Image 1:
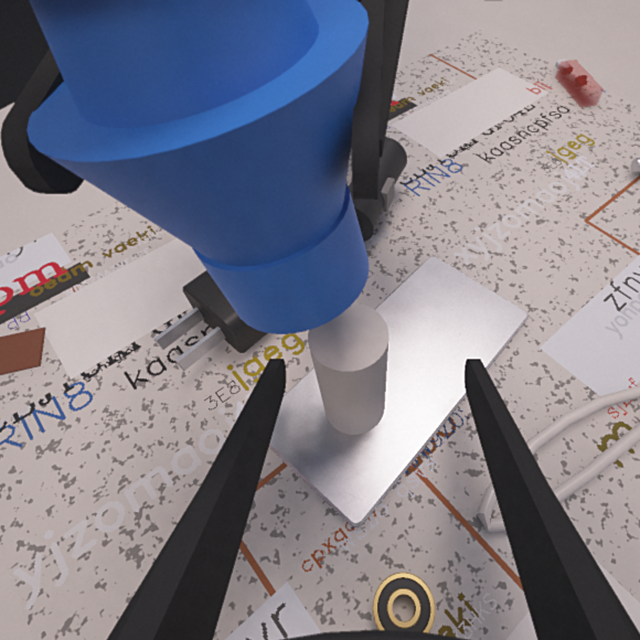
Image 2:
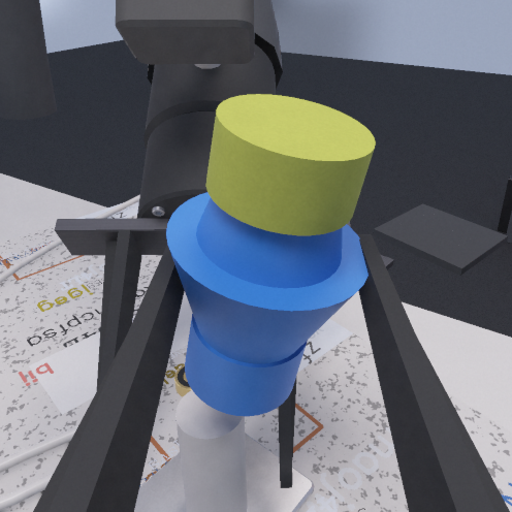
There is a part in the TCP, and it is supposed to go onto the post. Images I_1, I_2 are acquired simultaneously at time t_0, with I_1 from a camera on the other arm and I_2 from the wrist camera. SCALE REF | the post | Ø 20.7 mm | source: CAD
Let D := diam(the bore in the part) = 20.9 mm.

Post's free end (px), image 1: (348, 335)
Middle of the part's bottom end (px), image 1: (300, 277)
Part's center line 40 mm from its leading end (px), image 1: (214, 94)
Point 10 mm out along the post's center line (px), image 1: (346, 312)
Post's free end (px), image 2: (210, 410)
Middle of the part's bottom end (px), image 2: (240, 368)
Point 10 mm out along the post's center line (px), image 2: (208, 385)
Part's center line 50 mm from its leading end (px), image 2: (274, 221)
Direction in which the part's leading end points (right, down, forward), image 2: [-0.19, 0.85, 0.49]
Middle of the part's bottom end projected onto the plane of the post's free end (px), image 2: (241, 417)
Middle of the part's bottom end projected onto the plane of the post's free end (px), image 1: (311, 325)
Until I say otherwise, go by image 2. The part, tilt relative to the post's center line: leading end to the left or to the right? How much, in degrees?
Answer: Left, 10 deg
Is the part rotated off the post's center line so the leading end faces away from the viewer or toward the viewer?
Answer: Away
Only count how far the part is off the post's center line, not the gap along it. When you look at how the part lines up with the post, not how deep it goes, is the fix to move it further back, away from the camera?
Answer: Yes
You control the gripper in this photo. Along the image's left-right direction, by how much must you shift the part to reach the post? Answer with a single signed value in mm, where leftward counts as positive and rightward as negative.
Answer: +9.4 mm
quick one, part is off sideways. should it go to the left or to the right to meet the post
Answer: to the left
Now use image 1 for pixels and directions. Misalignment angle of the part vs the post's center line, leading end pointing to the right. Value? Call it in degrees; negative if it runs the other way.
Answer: 10
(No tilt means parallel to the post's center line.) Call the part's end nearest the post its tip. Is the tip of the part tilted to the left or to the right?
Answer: The tip is tilted to the right.
